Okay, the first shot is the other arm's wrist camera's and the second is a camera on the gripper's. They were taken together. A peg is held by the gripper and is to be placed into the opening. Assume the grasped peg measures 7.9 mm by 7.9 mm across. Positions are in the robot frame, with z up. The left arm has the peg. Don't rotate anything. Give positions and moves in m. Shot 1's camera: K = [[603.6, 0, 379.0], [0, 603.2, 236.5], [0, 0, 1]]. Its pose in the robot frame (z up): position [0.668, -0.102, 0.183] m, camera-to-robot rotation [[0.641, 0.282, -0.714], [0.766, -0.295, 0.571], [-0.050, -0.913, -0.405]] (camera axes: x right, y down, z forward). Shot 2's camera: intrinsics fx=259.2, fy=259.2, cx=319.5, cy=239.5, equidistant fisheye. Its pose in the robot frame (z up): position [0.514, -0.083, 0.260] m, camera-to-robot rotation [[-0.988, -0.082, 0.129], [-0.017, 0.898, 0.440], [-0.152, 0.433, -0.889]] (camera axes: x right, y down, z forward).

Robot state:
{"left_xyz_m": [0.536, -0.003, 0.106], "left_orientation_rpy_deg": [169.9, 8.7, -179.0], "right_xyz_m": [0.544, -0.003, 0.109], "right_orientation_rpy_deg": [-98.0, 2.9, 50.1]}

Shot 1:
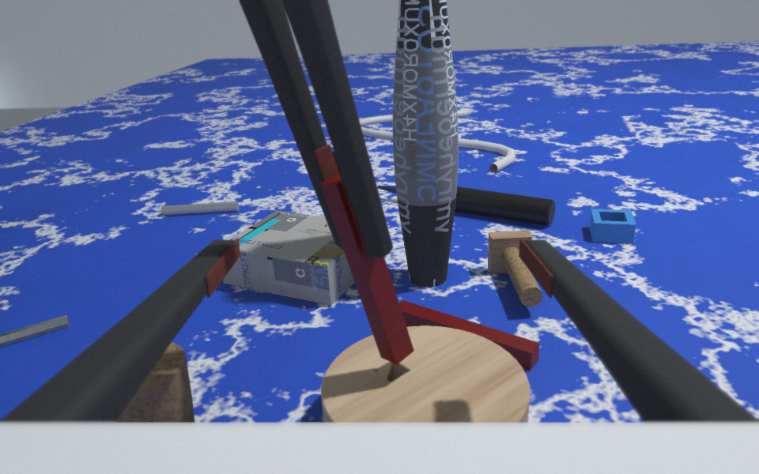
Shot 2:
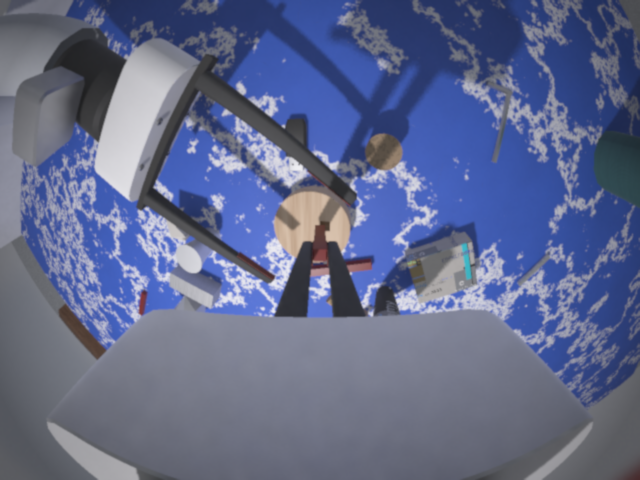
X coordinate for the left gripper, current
0.536
